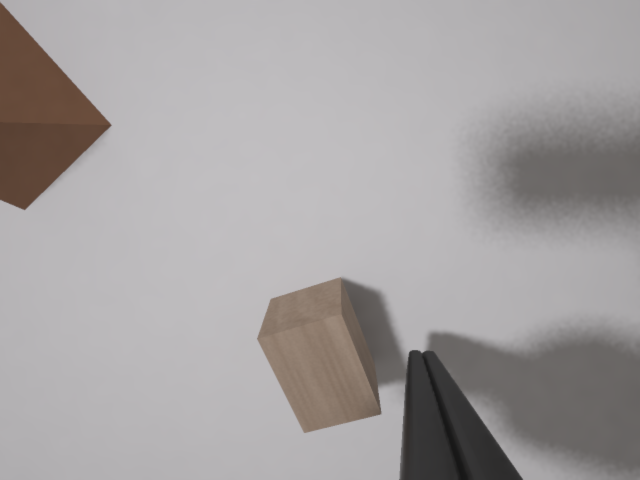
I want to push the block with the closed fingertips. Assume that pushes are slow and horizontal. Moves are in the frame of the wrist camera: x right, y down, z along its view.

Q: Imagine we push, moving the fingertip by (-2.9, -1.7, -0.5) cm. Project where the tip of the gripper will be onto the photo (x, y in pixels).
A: (330, 316)

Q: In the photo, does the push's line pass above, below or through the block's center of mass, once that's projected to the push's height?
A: Above it

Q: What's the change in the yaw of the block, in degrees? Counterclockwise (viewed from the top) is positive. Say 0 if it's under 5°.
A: 27

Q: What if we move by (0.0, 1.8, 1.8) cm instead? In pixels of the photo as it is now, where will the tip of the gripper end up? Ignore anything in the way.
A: (406, 395)

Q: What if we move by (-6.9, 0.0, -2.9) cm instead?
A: (176, 402)

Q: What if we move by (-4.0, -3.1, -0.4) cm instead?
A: (296, 270)
